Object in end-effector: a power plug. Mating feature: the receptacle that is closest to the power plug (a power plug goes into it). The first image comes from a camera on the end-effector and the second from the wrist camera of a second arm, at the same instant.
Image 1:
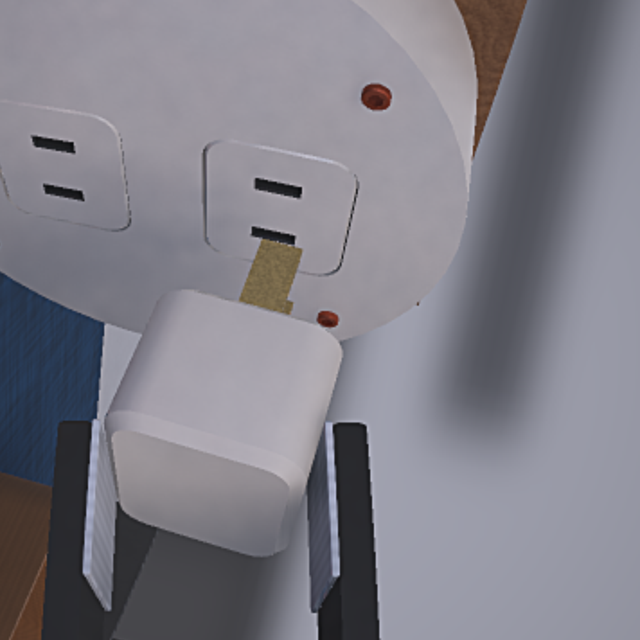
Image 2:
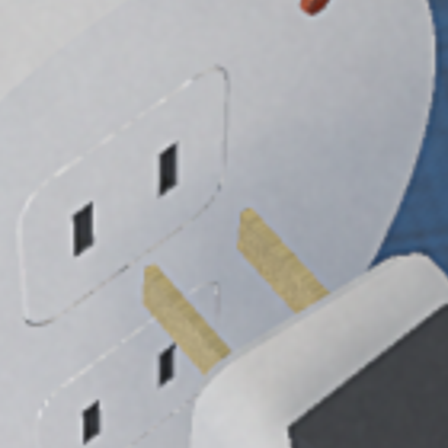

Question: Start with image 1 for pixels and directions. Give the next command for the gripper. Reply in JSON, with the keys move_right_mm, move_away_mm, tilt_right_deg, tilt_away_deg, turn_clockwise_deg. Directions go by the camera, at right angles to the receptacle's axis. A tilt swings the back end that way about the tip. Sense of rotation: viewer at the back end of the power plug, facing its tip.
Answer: {"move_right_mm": -3.0, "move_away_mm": 1.6, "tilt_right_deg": 3, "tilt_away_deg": 6, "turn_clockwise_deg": 0}

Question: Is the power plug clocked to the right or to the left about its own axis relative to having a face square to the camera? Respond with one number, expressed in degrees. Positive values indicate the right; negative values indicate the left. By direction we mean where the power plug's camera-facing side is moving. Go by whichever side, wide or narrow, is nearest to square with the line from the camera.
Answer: -7

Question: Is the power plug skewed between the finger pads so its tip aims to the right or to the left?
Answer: right
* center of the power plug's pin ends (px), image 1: (278, 272)
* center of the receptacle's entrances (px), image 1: (275, 212)
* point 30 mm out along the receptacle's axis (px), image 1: (230, 368)
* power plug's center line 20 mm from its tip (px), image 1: (242, 374)
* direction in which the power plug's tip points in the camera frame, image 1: [0.31, -0.77, 0.56]
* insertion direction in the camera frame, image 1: [0.26, -0.84, 0.47]
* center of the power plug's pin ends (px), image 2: (194, 253)
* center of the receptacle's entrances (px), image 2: (126, 199)
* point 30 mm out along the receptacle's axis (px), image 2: (316, 363)
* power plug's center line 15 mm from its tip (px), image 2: (280, 349)
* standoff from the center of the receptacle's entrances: 12 mm
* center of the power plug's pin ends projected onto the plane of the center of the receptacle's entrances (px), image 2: (117, 187)
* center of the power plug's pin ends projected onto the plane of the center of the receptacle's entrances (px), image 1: (295, 212)

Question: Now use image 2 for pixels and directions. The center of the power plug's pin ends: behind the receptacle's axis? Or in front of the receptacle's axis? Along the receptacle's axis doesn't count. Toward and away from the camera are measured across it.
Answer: in front
